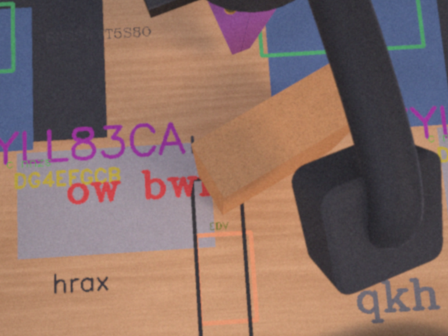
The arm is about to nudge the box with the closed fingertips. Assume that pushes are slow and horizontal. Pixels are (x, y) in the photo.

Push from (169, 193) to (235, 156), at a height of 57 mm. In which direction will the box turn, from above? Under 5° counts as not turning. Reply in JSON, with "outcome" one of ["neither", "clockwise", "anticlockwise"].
{"outcome": "neither"}
